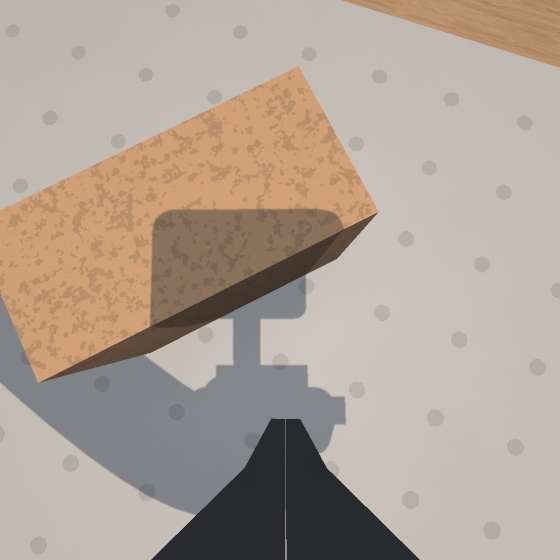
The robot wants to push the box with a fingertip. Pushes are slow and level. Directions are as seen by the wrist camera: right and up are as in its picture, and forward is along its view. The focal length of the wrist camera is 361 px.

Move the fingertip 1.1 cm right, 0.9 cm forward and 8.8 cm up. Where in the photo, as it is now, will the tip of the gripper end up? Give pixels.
(313, 195)

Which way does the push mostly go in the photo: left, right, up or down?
up

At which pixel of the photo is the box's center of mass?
(205, 246)

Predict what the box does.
It slides, and turns counterclockwise by about 20° (seen from above).

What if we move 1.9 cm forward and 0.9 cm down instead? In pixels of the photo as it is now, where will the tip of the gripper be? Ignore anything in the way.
(284, 438)

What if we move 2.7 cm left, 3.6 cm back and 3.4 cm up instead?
(183, 365)

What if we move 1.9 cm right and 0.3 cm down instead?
(338, 445)
